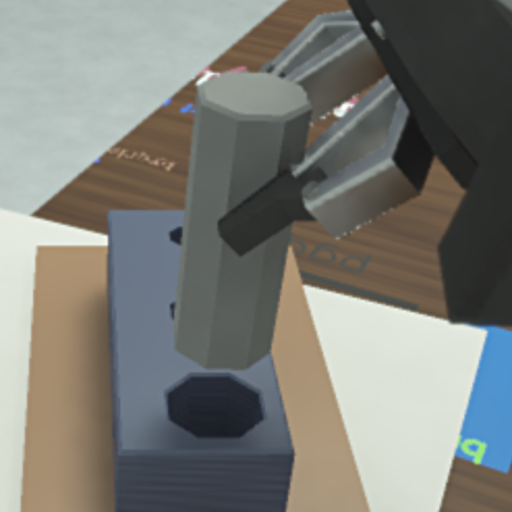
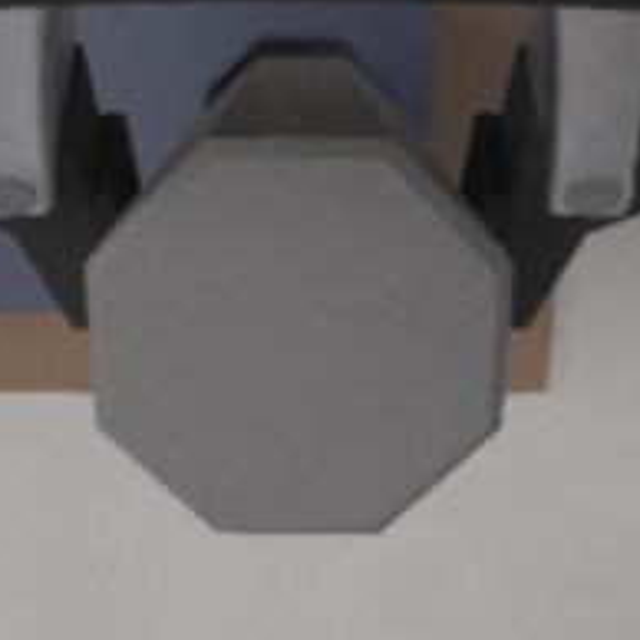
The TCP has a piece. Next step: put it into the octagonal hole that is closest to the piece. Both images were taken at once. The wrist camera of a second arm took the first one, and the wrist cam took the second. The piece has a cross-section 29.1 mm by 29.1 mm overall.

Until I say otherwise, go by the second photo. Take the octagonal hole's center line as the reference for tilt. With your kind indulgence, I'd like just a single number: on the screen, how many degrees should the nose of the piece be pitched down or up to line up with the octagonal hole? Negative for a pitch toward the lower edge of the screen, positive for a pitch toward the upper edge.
+2°
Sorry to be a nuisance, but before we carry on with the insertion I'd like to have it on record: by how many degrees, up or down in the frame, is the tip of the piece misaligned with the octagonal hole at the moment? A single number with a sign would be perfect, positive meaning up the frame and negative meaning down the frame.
-2°
